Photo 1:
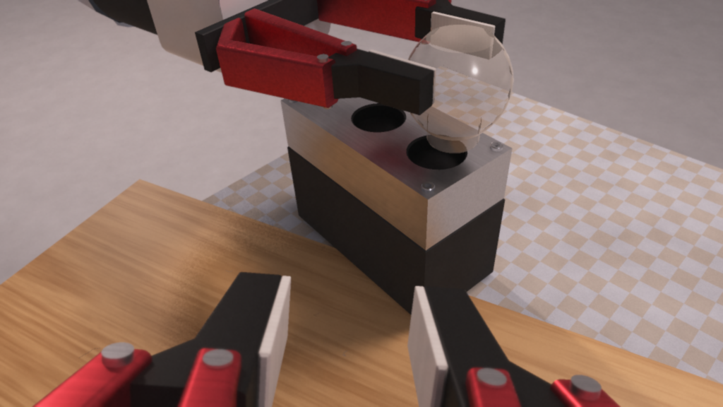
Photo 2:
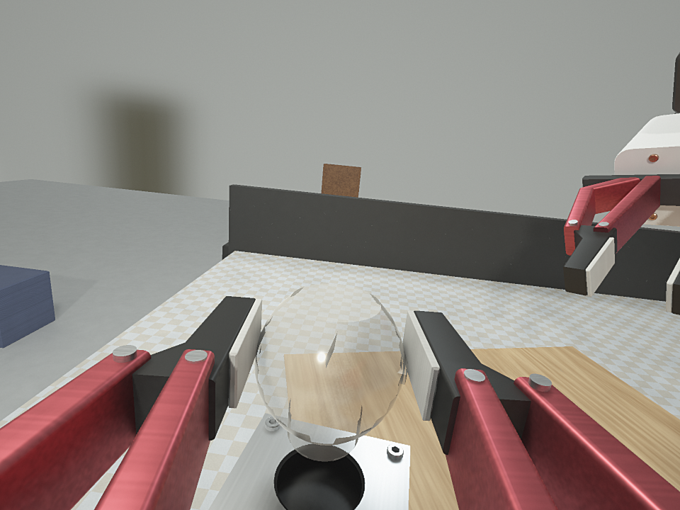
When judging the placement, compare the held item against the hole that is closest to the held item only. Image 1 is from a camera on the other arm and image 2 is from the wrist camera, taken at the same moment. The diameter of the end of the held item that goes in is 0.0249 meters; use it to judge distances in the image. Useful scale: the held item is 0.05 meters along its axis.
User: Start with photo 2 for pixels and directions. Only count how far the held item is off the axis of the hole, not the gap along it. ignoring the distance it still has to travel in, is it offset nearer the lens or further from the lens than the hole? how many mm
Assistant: further from the lens, 8 mm
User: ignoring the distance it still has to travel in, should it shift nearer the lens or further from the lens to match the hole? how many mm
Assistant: nearer the lens, 8 mm
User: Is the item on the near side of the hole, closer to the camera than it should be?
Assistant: No
